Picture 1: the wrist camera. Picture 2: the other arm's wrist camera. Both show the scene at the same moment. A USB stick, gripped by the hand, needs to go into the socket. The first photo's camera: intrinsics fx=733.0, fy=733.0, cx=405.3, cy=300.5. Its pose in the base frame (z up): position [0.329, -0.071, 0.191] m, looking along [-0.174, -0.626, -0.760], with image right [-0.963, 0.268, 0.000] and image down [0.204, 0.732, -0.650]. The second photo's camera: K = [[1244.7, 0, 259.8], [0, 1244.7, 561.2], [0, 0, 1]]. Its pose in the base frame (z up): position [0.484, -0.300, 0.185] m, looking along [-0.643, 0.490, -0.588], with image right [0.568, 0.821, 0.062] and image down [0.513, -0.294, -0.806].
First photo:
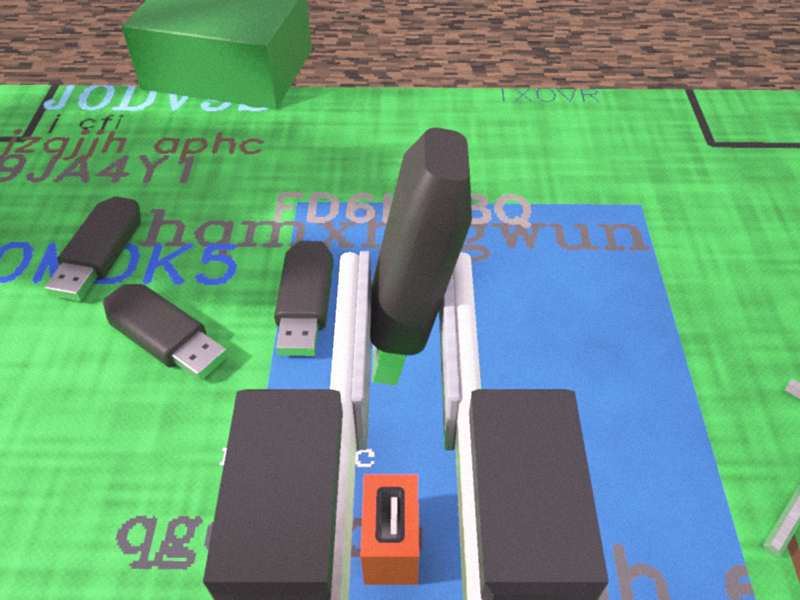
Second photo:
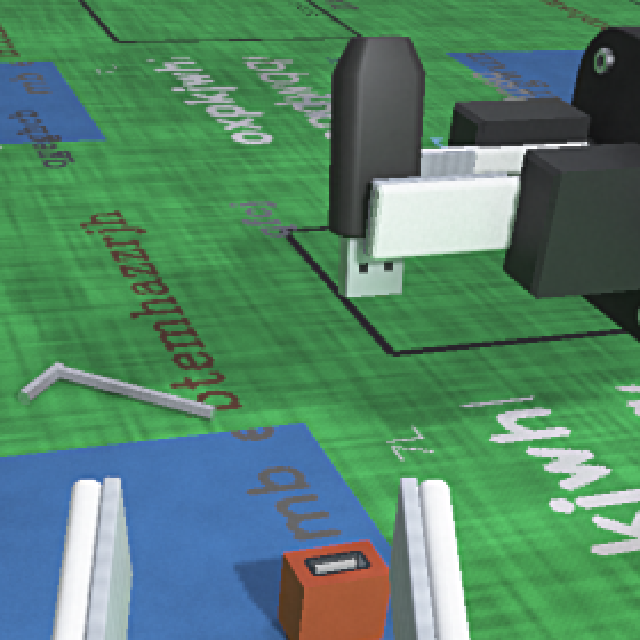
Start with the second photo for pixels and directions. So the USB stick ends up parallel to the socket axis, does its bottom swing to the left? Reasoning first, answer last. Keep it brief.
Bottom at (370, 294)
30 mm back along its center line: (376, 133)
If it were straight, that would be at (388, 140)
The difference has a component of 13.2 px to the left
At about 5.44 px/mm, that's 13.2 / 5.44 = 2.4 mm
Its top leans asin(2.4 / 30) = 5° that way, so its bottom points to the right
So: Yes
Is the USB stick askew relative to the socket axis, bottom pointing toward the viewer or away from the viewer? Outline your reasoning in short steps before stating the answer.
If it were straight, the USB stick would be seen about 67° from end-on
It's seen about 77° from end-on
Its top leans 77 - 67 = 10° away from the viewer, so its bottom points toward the viewer
So: Toward
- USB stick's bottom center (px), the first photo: (385, 356)
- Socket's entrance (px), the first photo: (390, 514)
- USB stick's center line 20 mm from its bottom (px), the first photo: (407, 284)
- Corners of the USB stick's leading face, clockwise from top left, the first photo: (373, 329), (397, 332), (397, 386), (371, 383)
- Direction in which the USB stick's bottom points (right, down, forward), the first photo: [-0.20, 0.63, 0.75]
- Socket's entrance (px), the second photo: (337, 563)
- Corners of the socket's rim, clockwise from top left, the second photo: (307, 561), (358, 553), (367, 565), (315, 573)
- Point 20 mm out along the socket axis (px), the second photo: (346, 489)
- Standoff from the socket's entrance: 65.6 mm
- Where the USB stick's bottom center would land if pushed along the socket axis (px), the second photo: (337, 563)
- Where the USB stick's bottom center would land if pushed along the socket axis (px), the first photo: (390, 513)
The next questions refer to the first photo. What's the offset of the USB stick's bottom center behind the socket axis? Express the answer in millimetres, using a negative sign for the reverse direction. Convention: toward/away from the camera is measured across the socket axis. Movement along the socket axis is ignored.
0.0
